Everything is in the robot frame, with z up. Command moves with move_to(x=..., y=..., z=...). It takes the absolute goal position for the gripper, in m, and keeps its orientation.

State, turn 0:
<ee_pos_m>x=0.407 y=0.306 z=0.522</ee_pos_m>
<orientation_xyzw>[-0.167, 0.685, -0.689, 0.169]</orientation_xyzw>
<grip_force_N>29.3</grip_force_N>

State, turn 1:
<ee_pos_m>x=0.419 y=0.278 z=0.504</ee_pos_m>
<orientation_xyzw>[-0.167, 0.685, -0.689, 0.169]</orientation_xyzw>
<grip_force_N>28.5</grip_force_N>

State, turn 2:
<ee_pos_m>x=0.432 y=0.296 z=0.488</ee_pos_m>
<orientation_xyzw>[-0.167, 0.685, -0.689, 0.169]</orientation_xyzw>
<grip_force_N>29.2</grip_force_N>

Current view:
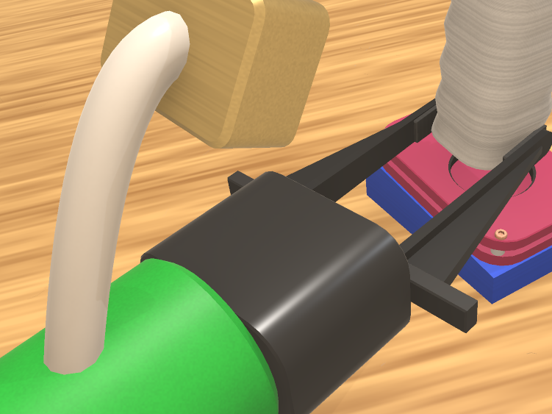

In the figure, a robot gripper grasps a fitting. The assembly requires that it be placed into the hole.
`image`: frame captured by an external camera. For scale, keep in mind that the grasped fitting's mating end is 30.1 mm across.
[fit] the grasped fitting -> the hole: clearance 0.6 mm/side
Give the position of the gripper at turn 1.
x=0.419 y=0.278 z=0.504
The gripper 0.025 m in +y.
move_to(x=0.432, y=0.321, z=0.488)
